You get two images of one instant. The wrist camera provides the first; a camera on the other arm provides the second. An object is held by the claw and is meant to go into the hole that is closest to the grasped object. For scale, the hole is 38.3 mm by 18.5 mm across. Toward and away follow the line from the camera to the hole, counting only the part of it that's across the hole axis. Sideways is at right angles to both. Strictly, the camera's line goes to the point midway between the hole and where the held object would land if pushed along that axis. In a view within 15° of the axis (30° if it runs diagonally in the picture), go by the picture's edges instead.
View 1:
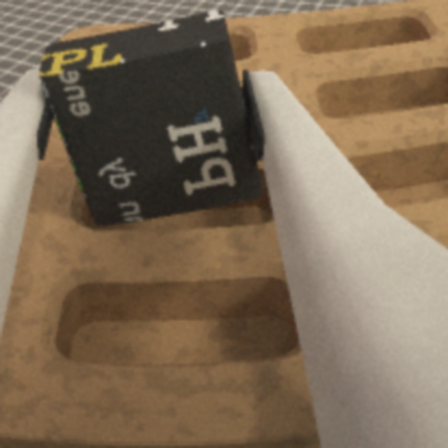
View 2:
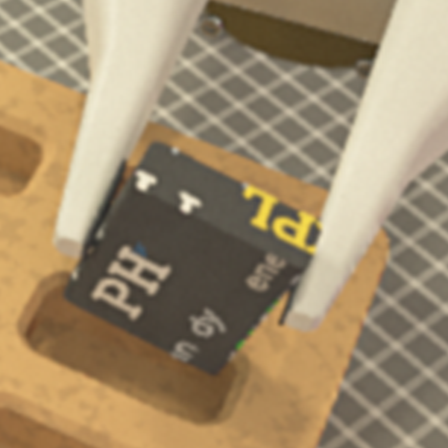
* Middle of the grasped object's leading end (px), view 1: (177, 194)
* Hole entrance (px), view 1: (179, 192)
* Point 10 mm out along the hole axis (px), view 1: (176, 153)
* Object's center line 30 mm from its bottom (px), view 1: (139, 64)
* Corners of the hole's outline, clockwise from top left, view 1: (88, 166), (271, 158), (282, 215), (76, 223)
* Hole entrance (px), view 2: (133, 346)
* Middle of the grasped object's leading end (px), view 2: (148, 315)
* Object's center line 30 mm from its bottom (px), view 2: (217, 219)
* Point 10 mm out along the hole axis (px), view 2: (146, 313)
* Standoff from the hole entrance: 3.8 mm
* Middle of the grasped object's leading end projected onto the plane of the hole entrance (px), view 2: (143, 327)
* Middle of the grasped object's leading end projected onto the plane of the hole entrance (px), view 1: (178, 208)
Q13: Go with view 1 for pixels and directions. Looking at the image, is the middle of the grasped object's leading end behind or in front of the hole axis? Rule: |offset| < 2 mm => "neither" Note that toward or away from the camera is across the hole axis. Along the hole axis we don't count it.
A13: In front
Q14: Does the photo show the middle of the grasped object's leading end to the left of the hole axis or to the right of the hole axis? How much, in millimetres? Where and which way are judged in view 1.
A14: Left, 0.4 mm
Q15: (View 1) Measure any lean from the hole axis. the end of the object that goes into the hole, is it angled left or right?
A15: right
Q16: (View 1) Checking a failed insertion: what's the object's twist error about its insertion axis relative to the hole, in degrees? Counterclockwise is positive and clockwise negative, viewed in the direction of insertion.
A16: 3°
